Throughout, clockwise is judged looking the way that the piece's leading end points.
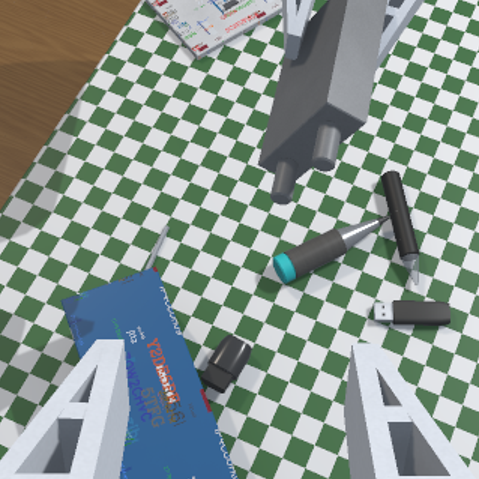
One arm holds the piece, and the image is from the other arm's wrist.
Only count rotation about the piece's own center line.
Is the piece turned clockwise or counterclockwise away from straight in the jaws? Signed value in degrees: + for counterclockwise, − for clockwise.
+23
